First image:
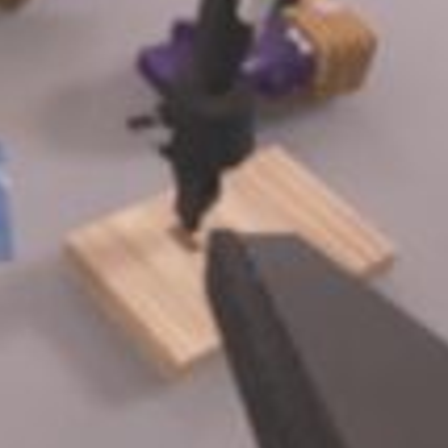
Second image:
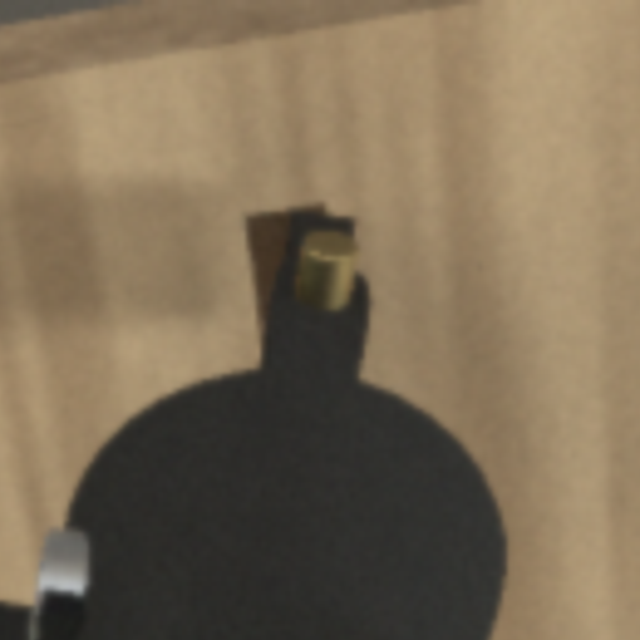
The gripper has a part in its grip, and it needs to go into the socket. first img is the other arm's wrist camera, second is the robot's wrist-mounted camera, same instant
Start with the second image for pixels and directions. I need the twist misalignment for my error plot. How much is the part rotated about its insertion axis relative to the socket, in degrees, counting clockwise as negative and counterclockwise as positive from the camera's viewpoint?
-15.6°
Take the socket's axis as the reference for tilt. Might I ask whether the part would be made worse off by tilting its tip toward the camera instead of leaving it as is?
Yes
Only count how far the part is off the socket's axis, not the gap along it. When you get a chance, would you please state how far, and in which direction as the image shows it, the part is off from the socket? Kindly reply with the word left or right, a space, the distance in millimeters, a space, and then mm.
right 1.1 mm
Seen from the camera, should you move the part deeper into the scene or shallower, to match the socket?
Deeper
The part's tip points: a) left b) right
b
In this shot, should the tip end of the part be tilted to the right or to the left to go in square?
It should be tilted to the left.
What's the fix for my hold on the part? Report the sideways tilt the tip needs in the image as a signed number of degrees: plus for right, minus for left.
-5.3°
